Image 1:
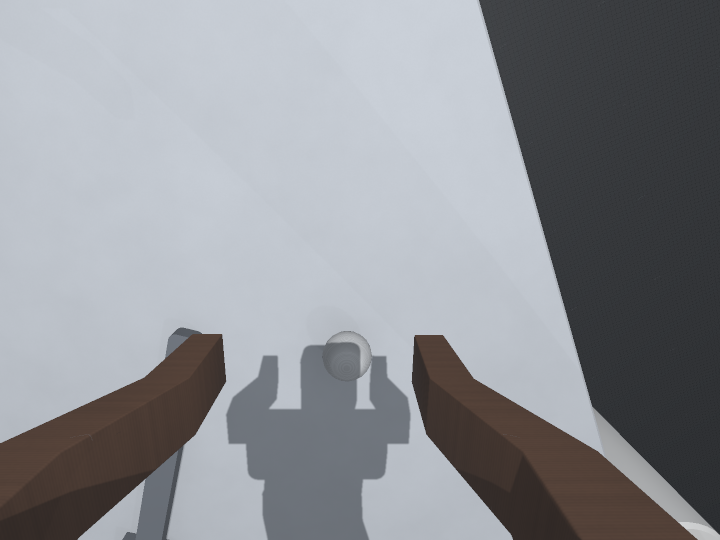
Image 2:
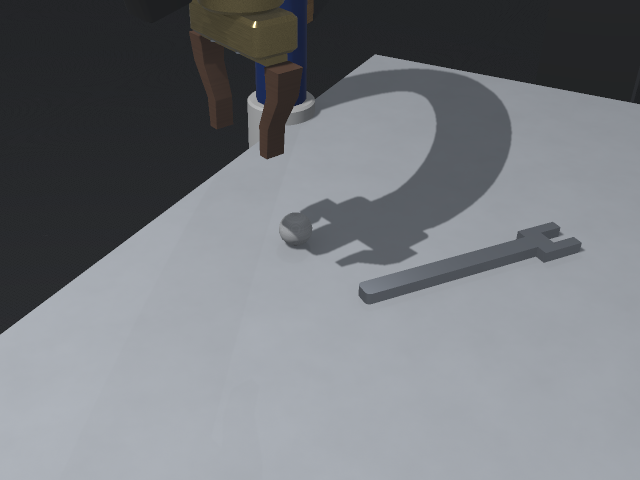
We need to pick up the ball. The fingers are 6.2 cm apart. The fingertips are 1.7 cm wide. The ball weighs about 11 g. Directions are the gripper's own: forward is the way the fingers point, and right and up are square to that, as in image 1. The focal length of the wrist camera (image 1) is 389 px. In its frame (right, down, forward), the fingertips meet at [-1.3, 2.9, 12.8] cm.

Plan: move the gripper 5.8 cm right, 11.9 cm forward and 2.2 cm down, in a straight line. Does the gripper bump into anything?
No

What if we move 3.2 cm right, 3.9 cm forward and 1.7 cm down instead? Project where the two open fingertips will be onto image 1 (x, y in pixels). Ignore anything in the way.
[329, 350] and [470, 351]

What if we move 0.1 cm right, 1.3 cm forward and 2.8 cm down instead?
[243, 408] and [406, 409]

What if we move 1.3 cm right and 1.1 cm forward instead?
[270, 342] and [444, 343]

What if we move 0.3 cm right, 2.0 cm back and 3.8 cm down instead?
[223, 504] and [427, 503]
